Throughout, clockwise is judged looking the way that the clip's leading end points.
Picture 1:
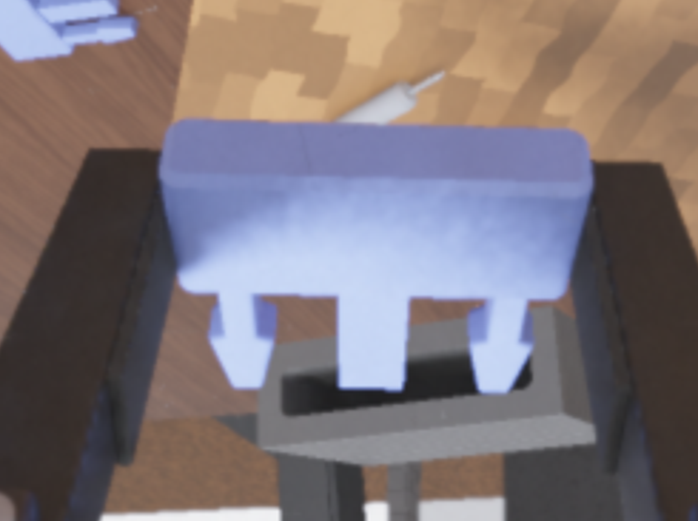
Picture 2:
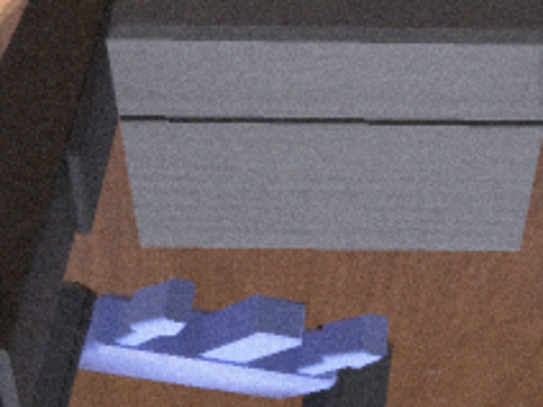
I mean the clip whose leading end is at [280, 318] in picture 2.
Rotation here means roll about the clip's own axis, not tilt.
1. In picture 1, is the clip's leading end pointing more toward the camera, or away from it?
away

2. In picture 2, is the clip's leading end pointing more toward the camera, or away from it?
toward
